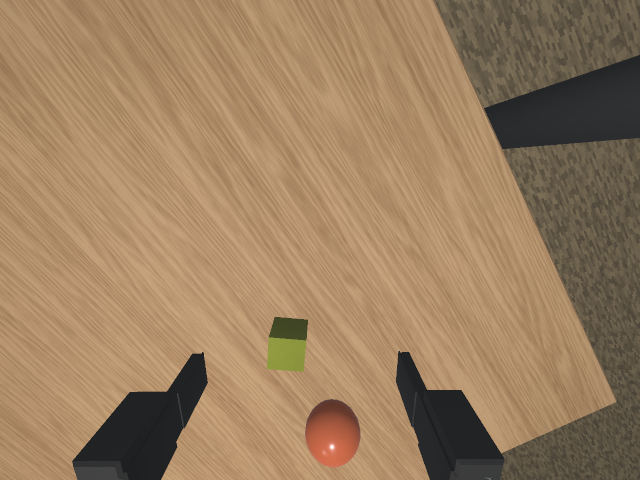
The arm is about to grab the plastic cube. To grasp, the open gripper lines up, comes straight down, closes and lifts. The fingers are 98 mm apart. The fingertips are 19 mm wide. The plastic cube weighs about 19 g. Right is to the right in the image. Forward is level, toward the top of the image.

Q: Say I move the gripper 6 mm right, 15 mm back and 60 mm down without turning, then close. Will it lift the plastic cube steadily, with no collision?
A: No.

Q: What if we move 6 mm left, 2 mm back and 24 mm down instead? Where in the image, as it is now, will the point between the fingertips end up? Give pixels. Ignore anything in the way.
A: [294, 341]

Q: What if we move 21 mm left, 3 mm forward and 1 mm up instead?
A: [259, 364]

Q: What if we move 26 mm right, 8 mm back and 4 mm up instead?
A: [352, 386]

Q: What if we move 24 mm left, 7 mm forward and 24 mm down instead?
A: [262, 328]
